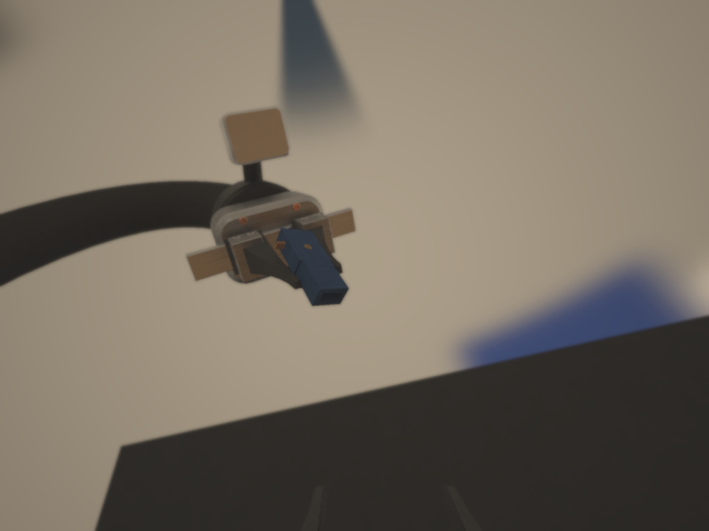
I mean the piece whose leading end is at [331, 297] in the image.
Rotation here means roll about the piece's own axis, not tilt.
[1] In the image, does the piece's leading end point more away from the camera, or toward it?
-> toward
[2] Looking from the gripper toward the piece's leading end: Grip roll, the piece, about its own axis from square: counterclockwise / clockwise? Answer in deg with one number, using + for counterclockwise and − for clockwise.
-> 25
